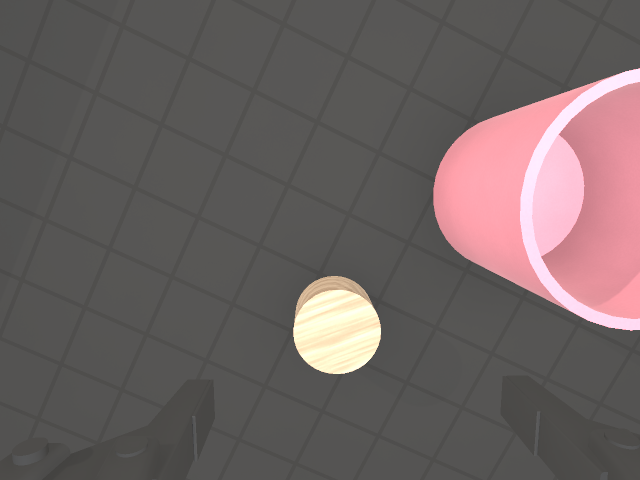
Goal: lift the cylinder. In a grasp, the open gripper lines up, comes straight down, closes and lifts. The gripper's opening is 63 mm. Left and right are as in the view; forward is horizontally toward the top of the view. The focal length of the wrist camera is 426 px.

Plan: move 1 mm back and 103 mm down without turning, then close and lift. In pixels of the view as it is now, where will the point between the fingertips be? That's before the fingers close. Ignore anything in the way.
[333, 284]

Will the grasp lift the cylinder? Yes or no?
No

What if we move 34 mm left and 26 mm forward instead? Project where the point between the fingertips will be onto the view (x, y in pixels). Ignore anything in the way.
[198, 284]

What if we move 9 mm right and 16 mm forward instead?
[400, 328]

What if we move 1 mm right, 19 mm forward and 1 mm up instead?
[365, 314]

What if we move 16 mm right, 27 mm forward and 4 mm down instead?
[432, 271]
